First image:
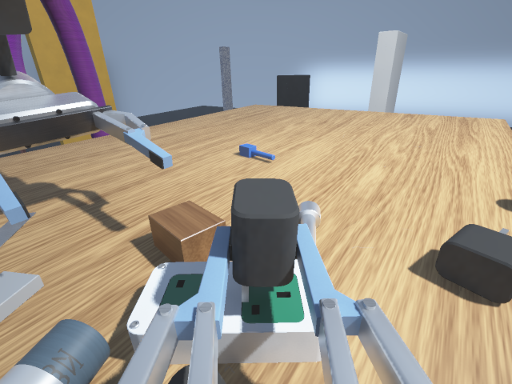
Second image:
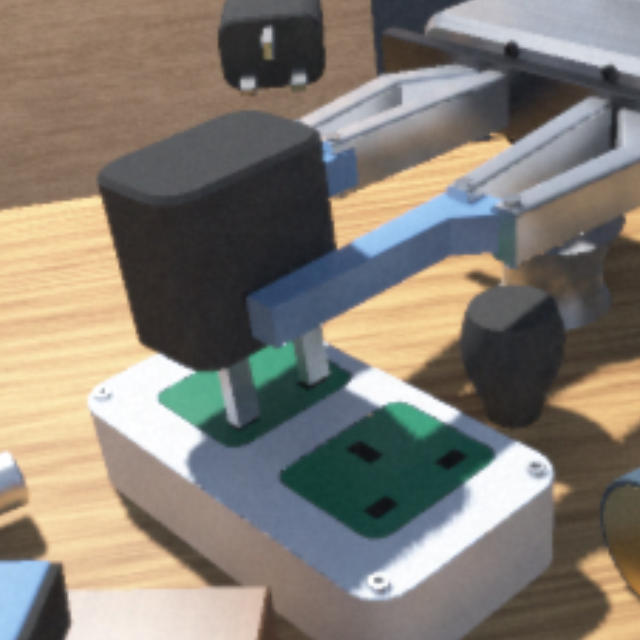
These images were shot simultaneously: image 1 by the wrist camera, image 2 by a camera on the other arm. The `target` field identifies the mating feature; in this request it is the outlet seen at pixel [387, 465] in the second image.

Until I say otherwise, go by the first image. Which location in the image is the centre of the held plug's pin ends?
[261, 284]
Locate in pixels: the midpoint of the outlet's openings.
[191, 296]
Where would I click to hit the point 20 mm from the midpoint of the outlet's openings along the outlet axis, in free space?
[187, 270]
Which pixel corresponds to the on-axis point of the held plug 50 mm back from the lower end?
[263, 212]
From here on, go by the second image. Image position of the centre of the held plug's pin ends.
[255, 385]
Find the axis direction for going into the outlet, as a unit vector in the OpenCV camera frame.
[0.08, 0.80, 0.60]
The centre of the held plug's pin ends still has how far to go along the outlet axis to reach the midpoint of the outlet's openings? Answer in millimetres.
5 mm
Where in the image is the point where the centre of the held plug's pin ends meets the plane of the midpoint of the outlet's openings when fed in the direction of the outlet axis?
[258, 402]
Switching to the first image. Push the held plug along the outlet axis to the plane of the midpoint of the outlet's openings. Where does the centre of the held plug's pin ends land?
[261, 290]
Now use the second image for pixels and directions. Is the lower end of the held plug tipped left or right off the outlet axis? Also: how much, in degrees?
right, 1 degree
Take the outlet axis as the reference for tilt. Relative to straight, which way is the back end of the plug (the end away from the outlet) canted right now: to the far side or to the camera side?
Far side
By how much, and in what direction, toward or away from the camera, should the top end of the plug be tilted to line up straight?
2° toward the camera
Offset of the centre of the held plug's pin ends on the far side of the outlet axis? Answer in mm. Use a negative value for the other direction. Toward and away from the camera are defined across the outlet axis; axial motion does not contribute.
+32
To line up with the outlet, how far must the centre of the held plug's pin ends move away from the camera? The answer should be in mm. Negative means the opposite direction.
-32
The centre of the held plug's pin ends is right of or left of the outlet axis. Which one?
left
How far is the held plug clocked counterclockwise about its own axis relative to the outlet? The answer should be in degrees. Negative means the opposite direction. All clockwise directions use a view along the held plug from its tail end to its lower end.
+1
